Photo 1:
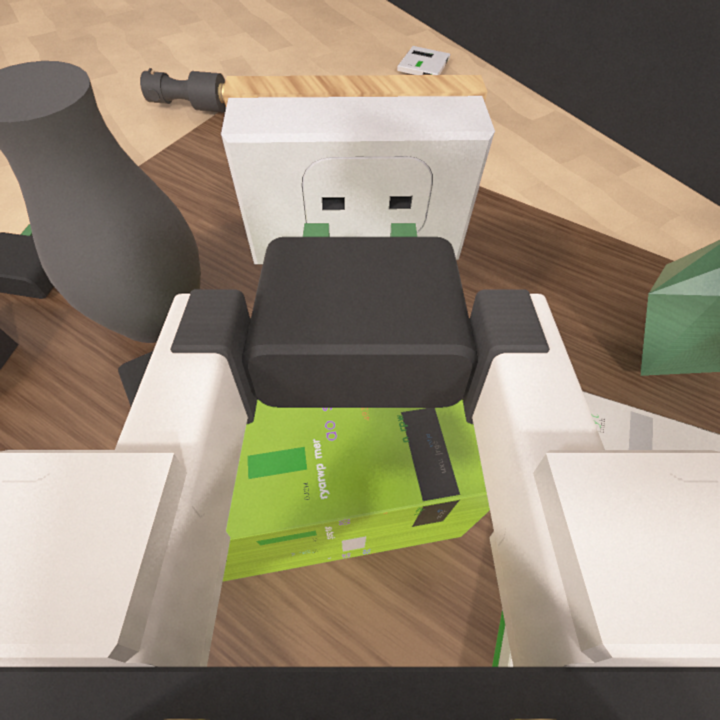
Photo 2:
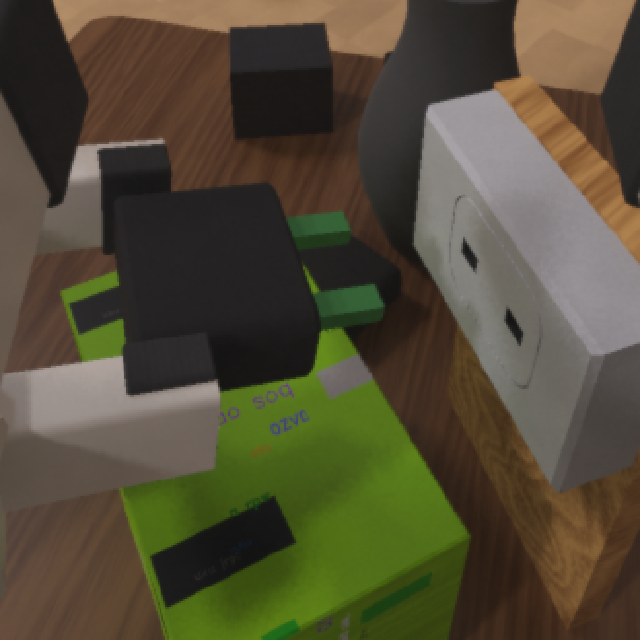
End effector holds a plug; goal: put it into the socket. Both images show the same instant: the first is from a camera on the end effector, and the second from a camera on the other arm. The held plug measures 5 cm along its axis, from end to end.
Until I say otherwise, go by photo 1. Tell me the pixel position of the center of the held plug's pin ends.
(360, 228)

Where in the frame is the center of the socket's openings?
(367, 203)

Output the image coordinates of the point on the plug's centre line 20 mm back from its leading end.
(360, 278)

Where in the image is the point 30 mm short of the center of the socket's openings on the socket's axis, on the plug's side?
(372, 271)

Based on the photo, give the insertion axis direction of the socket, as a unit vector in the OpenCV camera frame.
[-0.05, -0.85, 0.53]

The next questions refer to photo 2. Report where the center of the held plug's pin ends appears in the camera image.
(362, 262)

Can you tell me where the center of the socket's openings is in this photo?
(490, 289)

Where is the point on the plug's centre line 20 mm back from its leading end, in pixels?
(272, 275)

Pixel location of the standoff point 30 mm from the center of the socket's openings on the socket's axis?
(370, 325)

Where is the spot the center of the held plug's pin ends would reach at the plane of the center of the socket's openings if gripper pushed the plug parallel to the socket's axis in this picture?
(490, 227)

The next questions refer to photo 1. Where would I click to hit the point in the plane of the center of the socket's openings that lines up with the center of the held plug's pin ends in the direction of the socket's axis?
(354, 156)

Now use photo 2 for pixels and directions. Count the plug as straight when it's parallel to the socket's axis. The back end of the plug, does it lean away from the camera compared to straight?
No

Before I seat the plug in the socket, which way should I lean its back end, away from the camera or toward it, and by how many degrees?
Away from the camera, by 4.6 degrees.

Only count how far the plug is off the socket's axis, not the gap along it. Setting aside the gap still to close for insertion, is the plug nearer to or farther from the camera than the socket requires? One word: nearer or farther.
nearer

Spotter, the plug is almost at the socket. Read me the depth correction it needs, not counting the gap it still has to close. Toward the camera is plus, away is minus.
-11 mm

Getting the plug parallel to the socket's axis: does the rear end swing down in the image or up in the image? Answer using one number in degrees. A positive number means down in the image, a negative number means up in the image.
7.0

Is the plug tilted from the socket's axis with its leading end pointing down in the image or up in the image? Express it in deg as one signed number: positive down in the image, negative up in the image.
7.0

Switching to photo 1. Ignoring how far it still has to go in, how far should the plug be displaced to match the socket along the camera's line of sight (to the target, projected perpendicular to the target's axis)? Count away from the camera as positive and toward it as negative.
+17 mm

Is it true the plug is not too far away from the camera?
Yes
